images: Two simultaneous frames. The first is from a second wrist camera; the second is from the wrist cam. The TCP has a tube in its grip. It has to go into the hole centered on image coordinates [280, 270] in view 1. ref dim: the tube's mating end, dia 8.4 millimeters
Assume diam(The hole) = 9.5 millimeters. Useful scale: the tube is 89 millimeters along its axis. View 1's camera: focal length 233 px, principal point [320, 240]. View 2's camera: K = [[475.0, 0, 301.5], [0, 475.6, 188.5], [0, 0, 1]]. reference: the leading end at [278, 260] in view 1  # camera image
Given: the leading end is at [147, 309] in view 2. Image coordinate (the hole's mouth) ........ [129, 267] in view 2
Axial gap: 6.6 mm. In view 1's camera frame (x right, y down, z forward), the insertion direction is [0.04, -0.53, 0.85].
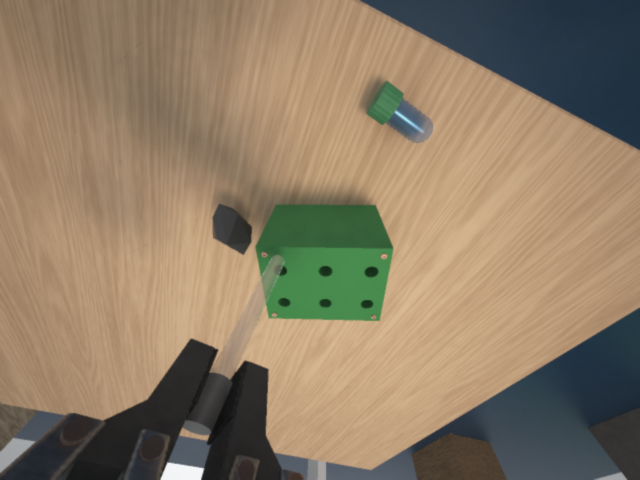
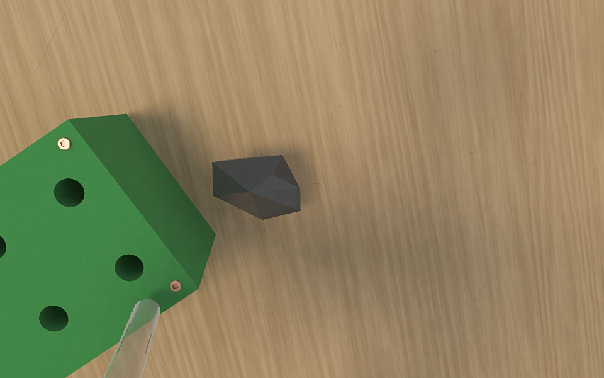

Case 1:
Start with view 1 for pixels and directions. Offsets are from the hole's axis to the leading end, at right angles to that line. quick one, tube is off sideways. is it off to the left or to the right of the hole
to the left
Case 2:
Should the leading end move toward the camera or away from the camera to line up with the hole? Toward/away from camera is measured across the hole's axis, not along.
Away
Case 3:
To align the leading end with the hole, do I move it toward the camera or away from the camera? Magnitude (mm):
13.7 mm away
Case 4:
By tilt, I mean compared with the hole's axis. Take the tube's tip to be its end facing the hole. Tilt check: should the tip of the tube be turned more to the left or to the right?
left
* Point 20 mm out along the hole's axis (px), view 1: [274, 291]
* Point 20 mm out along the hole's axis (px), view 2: [111, 291]
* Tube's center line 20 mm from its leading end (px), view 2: [137, 336]
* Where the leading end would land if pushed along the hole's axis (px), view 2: [151, 301]
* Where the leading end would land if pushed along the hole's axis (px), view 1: [280, 253]
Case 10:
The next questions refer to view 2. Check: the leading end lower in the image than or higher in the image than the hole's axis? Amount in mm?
12.4 mm lower
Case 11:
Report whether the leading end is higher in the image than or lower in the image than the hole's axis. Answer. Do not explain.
Lower
